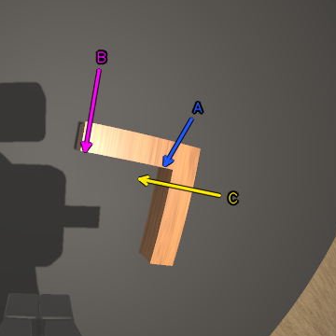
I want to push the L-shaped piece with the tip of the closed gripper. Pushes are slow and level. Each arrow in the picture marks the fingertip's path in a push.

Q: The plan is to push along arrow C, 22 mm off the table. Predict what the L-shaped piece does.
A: It slides along with almost no turn.
